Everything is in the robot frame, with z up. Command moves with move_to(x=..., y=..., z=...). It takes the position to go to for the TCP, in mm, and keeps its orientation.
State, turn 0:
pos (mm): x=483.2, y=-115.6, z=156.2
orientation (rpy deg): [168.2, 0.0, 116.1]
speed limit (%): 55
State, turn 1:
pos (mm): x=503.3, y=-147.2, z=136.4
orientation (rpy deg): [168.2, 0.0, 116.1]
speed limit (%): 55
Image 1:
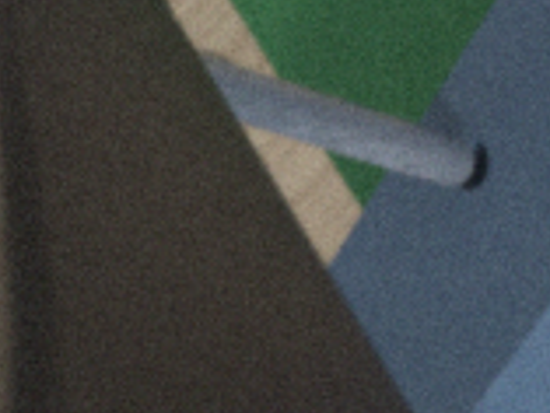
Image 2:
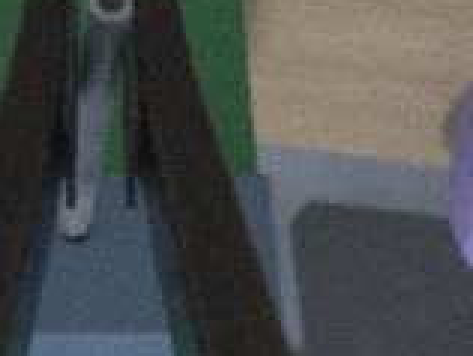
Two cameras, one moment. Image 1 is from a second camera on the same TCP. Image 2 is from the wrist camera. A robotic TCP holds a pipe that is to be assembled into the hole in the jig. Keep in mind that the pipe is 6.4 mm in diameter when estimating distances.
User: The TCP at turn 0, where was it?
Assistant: x=483.2, y=-115.6, z=156.2
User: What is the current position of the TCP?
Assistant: x=503.3, y=-147.2, z=136.4
